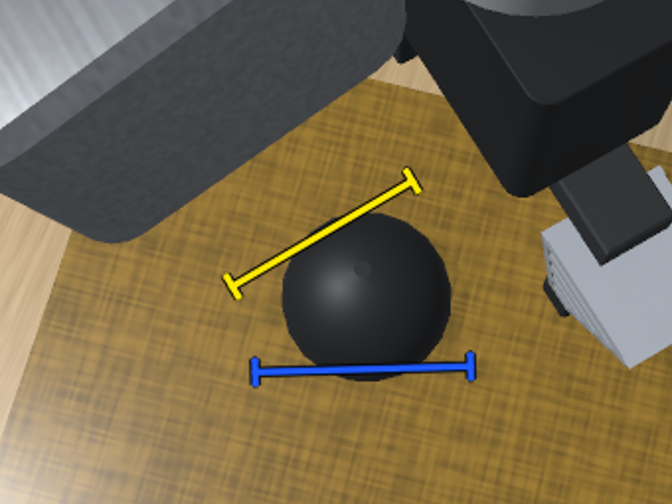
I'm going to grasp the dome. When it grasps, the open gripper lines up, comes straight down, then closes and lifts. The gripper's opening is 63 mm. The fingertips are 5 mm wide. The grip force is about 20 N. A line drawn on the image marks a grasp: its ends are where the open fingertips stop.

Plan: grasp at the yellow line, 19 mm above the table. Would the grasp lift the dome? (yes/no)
no
